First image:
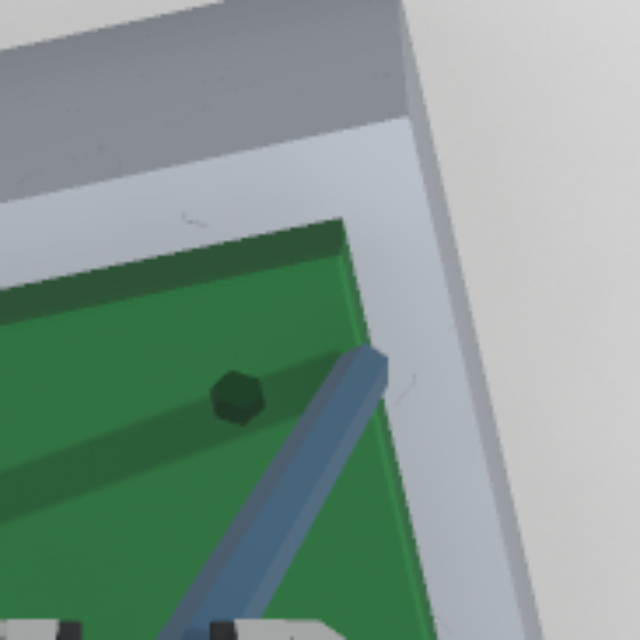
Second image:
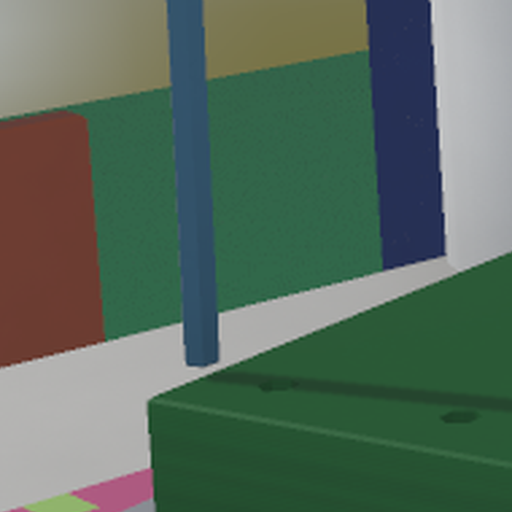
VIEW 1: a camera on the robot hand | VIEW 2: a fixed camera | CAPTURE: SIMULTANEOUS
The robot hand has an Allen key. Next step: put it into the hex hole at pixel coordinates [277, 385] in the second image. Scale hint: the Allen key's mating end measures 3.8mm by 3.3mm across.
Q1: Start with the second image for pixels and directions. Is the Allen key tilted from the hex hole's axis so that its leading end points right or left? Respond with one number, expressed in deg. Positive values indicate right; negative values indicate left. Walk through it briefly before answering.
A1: Leading end at (202, 361)
30 mm back along its center line: (187, 68)
If it were straight, that would be at (179, 59)
The difference has a component of 7.8 px right
At about 10.76 px/mm, that's 7.8 / 10.76 = 0.7 mm
Its tail end leans asin(0.7 / 30) = 1° that way, so its leading end points left
Final answer: -1

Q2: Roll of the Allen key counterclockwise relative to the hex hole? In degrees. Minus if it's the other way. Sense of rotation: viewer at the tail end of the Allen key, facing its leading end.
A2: -13

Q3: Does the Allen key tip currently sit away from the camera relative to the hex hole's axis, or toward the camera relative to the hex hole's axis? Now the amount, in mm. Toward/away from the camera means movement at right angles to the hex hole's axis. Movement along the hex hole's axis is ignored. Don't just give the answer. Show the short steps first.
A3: The second image: leading end at (202, 361), hex hole at (277, 385)
The first image: leading end at (365, 369), hex hole at (237, 398)
Let g be the gap along the axis, d the offset away from the second image's camera, and s the offset to the right in the second image
s ≈ -7.0 mm
In the second image it looks 3.1 mm out along the axis: 0.96 g + 0.3 d = 3.1
In the first image it looks 8.3 mm across the axis (right is positive): 0.91 d - 0.42 s = 8.3
Solving: g = 1.4 mm, d = 5.9 mm
Final answer: 5.9 mm away

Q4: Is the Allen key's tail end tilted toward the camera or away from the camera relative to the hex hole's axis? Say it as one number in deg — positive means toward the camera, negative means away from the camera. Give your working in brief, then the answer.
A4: If it were straight, the Allen key would be seen about 73° from end-on
It's seen about 66° from end-on
Its tail end leans 73 - 66 = 7° toward the camera, so its leading end points away from the camera
Final answer: +7
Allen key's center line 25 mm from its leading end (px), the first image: (315, 452)
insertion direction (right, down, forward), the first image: [0.09, -0.15, 0.98]
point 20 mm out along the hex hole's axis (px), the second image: (263, 182)
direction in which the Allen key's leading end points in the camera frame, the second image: [-0.01, 0.96, 0.27]
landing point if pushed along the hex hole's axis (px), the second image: (203, 374)
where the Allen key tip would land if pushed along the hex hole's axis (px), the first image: (365, 363)
